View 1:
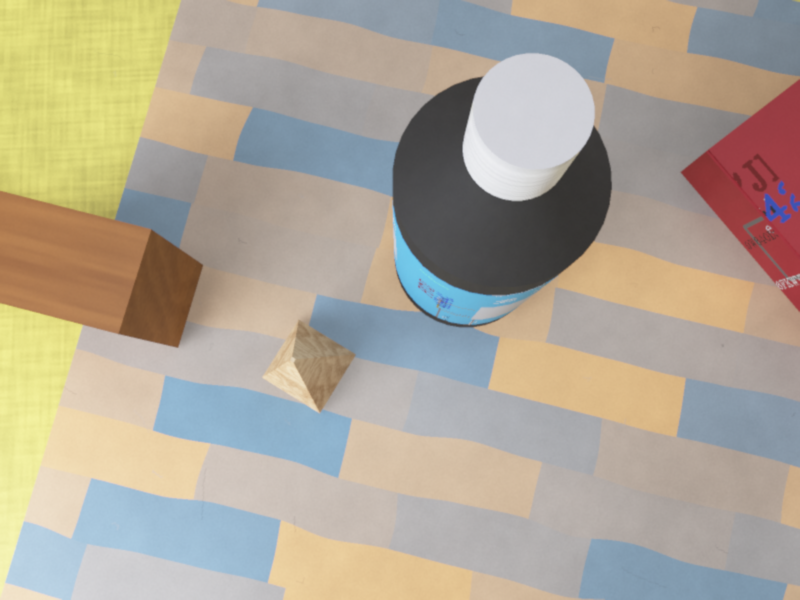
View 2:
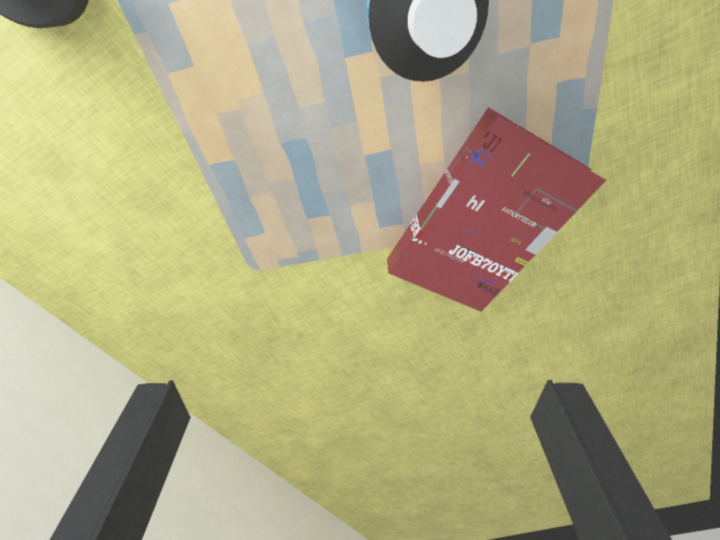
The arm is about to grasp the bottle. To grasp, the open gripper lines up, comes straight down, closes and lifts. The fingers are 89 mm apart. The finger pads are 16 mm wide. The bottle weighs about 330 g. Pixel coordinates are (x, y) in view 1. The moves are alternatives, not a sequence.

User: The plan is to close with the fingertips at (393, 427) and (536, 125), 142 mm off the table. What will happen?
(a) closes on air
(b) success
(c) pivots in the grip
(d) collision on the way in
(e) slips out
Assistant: d

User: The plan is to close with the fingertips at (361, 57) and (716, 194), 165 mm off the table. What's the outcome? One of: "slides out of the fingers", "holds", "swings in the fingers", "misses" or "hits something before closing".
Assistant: holds

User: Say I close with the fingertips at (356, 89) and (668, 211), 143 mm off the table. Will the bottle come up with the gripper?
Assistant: Yes

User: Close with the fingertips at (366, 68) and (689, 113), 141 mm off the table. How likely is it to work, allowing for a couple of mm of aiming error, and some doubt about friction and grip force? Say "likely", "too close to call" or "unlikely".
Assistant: unlikely
